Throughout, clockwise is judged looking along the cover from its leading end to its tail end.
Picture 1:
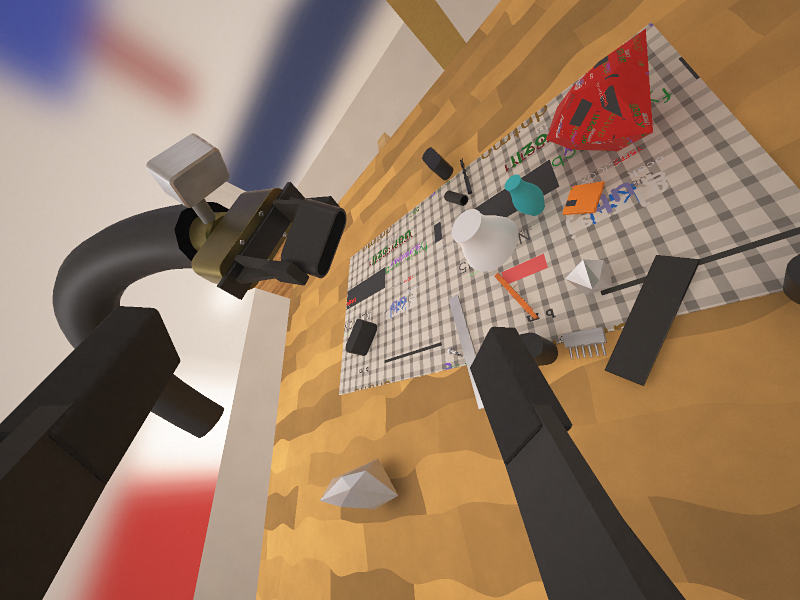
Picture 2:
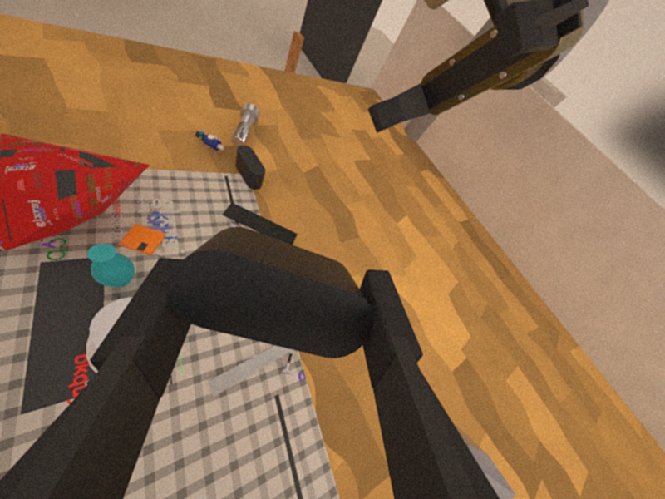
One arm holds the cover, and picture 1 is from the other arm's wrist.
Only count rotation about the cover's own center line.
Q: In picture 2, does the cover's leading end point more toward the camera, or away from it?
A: Away
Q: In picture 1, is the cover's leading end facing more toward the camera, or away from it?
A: Toward
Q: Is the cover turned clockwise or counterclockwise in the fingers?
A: Counterclockwise
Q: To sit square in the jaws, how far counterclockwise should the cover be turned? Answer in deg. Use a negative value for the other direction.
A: -17
